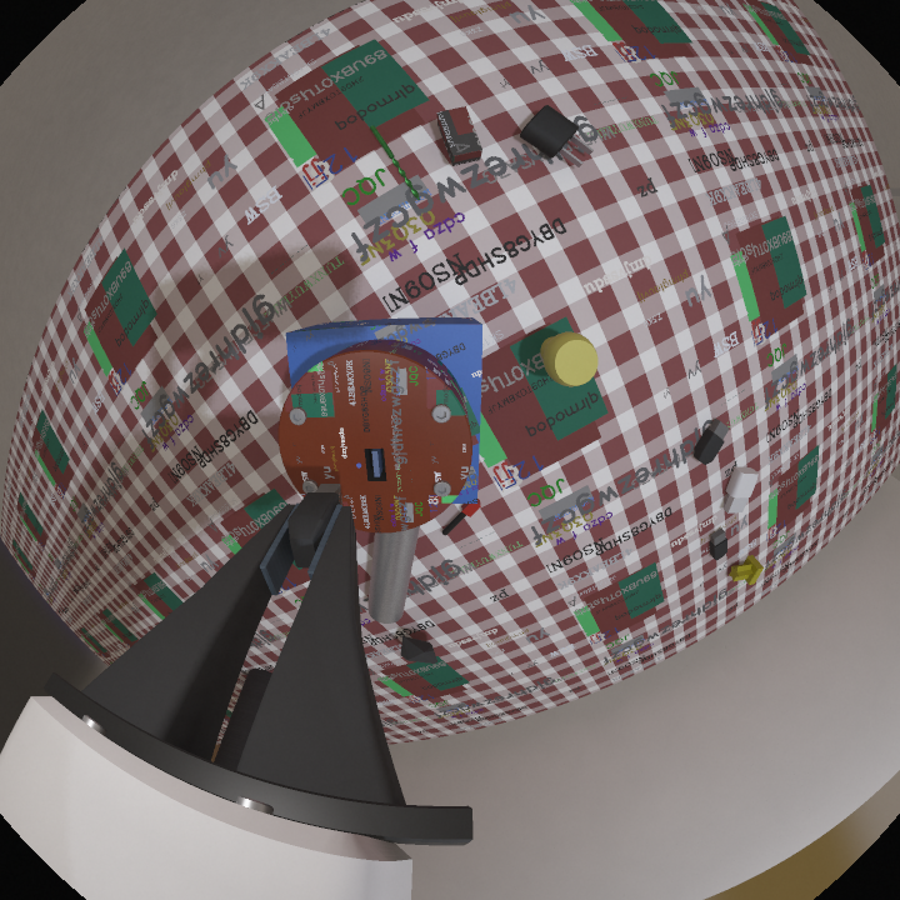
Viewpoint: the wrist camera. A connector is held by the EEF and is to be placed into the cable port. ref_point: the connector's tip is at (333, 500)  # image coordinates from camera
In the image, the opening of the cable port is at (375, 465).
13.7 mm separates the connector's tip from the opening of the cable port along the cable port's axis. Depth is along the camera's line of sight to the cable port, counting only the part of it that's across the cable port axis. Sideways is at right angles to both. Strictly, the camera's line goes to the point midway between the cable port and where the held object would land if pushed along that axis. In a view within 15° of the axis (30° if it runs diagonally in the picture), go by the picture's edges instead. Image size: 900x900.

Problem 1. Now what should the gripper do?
Tilt the connector's rear end 6° away from the viewer, pivoting on its tip. Shift the connector 9.2 mm to the right and 13.7 mm toward the viewer. Then guide it straight in.

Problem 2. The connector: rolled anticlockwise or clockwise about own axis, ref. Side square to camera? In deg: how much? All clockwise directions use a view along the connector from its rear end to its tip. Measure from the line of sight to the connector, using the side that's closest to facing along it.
34° anticlockwise
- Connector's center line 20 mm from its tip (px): (318, 527)
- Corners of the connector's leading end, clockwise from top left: (321, 483), (340, 483), (344, 516), (326, 516)
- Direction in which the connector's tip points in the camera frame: [-0.04, -0.31, 0.95]
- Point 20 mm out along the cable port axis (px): (365, 491)
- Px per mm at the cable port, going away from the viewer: 2.3
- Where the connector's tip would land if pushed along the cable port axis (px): (342, 482)
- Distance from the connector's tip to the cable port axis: 16.5 mm
